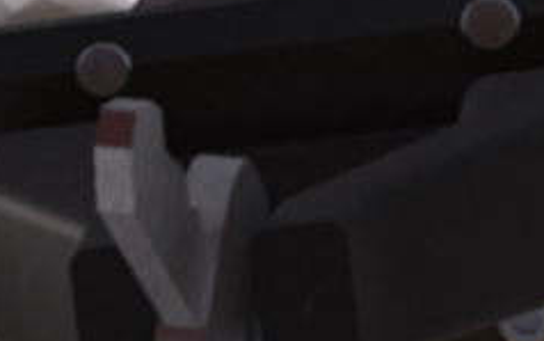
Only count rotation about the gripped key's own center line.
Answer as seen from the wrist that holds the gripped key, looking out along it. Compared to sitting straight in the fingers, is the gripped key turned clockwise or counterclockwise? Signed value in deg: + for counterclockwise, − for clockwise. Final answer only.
12
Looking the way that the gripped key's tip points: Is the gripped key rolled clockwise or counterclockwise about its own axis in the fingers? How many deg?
counterclockwise, 12°
